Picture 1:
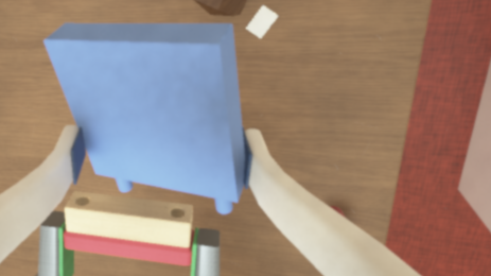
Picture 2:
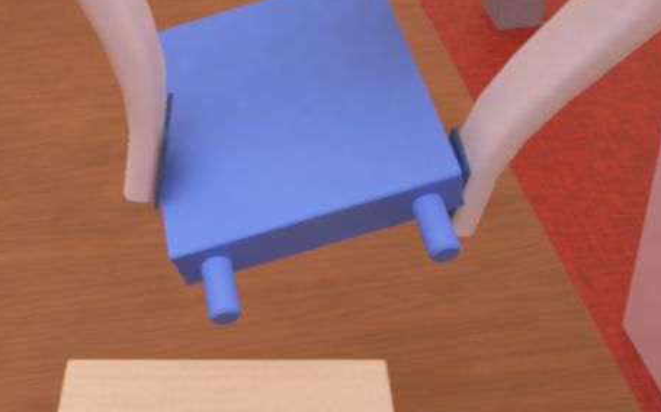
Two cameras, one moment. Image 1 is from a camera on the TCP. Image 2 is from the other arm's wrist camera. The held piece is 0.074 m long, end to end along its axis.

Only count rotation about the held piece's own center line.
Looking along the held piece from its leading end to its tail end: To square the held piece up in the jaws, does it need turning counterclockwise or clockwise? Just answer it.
Clockwise

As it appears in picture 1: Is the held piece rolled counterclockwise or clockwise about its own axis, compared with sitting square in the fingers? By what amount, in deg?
Clockwise, 22.8°

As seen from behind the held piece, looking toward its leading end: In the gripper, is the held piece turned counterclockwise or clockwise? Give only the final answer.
Clockwise

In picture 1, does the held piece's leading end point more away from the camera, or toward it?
Away

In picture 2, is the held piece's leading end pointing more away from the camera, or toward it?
Toward

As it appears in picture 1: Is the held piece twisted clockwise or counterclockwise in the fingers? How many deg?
Clockwise, 22.8°
